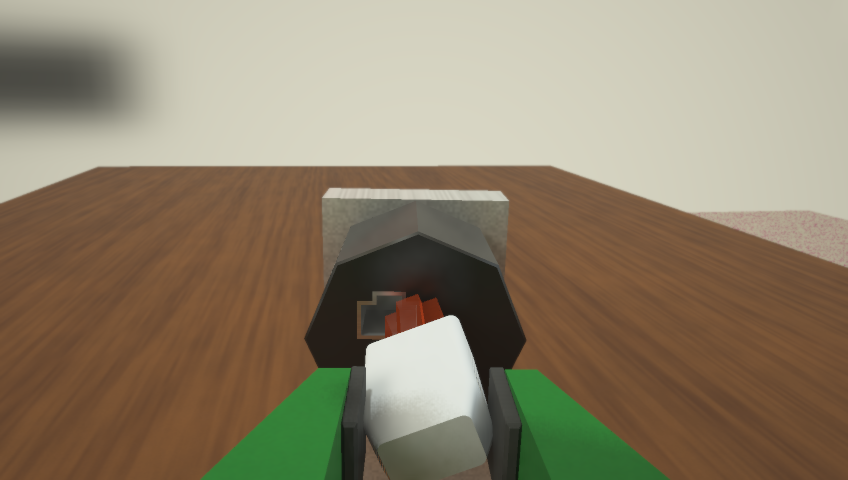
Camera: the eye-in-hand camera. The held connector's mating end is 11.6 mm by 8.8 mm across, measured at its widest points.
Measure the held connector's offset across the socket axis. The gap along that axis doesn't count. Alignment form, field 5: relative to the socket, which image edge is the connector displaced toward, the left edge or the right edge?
Right edge
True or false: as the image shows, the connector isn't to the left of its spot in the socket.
True
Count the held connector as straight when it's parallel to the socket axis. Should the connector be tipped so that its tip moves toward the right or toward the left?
Its tip should move toward the right.
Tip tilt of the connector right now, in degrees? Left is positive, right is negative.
+2°
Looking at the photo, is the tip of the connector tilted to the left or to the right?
To the left.
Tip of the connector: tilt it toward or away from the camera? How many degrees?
Away, 3°
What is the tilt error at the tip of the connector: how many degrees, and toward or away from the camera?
3° toward the camera
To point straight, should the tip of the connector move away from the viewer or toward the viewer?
away
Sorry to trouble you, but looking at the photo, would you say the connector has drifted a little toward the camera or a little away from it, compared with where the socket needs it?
toward
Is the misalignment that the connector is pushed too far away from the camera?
No
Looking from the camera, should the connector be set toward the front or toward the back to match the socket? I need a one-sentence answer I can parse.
It should be set toward the back.
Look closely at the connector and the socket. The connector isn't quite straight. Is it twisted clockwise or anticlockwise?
anticlockwise
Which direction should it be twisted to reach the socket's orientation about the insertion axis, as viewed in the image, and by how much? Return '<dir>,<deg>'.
clockwise,21
